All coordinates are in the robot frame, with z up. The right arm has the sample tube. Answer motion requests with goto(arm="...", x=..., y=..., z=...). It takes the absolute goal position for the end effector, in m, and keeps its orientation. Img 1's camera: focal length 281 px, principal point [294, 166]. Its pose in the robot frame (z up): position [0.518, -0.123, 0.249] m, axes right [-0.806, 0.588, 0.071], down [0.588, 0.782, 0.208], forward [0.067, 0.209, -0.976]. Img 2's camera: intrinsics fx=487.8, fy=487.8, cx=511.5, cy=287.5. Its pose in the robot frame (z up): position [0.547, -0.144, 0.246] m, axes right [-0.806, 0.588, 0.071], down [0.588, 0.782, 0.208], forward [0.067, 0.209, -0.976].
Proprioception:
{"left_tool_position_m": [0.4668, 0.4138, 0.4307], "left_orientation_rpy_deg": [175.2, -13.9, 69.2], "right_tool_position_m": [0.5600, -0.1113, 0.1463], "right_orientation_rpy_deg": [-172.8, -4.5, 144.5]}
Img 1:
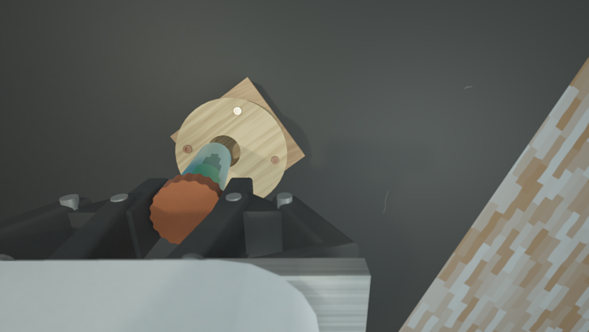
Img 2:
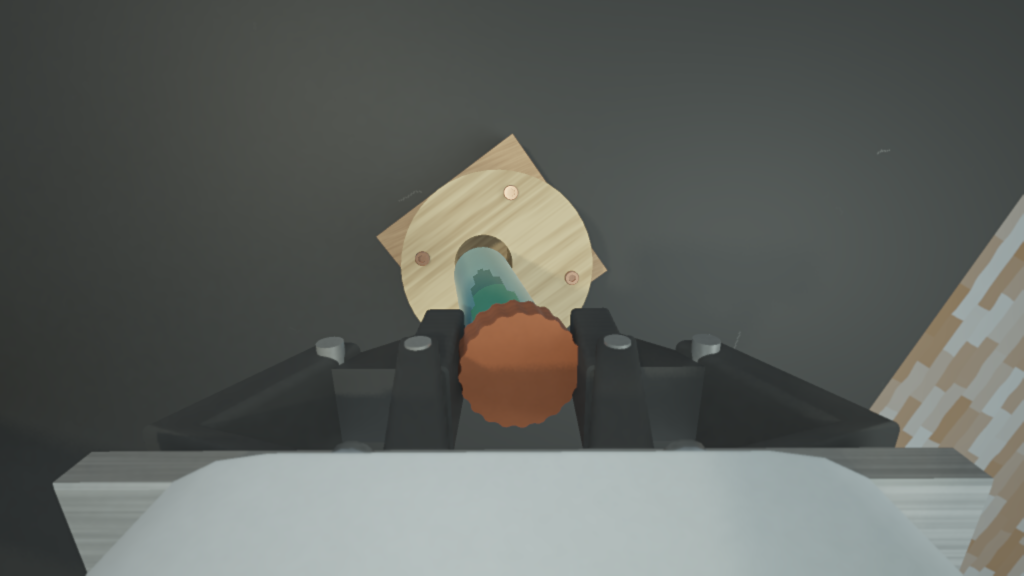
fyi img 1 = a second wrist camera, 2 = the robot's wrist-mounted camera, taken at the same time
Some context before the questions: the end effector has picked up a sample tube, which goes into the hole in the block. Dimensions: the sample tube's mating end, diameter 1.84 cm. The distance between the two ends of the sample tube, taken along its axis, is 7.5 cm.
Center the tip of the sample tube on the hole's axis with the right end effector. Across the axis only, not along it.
goto(arm="right", x=0.5593, y=-0.1105, z=0.1463)
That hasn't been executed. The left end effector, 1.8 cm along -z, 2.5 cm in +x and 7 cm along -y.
goto(arm="left", x=0.4918, y=0.3438, z=0.4127)
